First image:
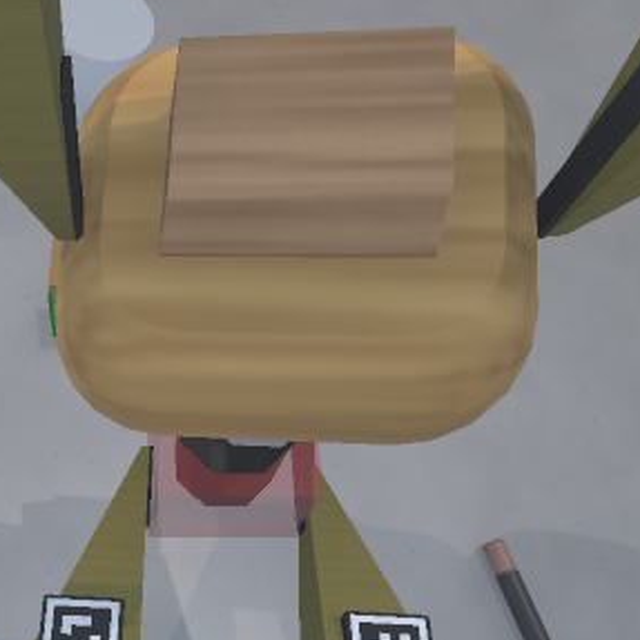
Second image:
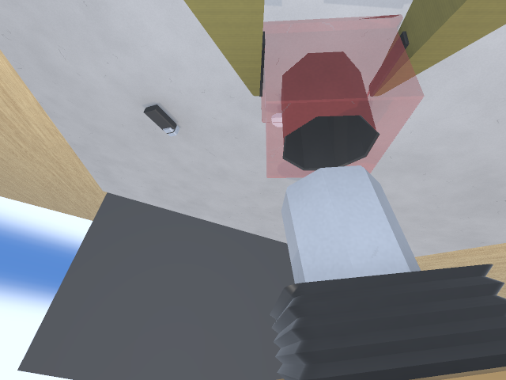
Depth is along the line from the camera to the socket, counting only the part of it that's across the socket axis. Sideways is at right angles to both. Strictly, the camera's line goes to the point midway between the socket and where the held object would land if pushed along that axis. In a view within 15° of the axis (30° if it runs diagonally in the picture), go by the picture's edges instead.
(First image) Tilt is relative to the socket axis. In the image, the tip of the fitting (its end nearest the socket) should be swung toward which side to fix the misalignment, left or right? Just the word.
left

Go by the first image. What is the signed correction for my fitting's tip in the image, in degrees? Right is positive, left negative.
-4°

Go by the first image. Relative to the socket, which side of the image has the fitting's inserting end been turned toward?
Right

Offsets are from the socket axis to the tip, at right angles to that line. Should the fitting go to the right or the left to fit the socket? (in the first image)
It should go to the left.

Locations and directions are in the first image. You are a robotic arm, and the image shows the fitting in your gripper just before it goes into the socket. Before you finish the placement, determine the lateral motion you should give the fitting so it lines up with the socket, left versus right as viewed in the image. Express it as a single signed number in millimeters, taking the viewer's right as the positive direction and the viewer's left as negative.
-2.3 mm

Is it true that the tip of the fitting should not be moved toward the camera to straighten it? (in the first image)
No
